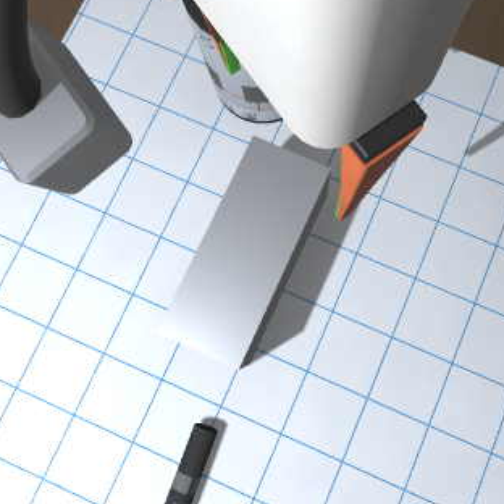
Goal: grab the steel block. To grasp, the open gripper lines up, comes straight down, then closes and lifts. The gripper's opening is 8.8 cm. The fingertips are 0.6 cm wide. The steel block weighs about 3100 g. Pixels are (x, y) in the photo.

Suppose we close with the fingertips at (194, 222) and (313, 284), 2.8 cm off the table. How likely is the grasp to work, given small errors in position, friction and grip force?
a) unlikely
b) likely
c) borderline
c
